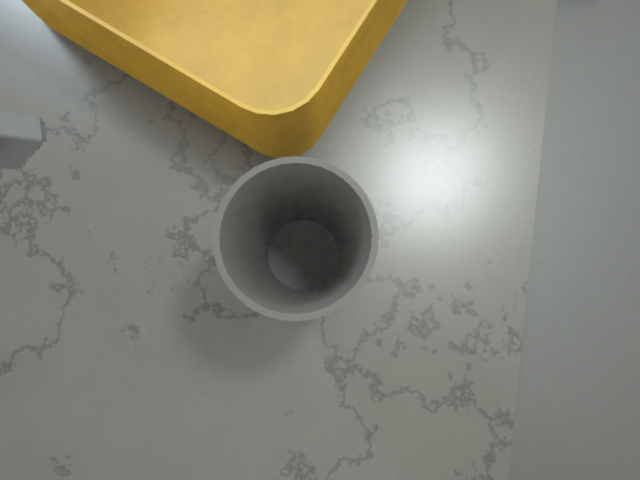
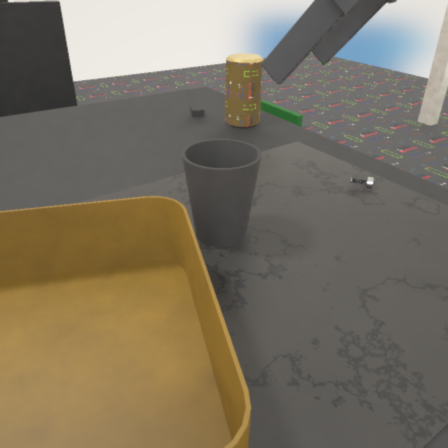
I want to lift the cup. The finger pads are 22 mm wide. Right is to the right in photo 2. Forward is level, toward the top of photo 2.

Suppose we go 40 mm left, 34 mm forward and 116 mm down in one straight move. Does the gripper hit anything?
Yes.
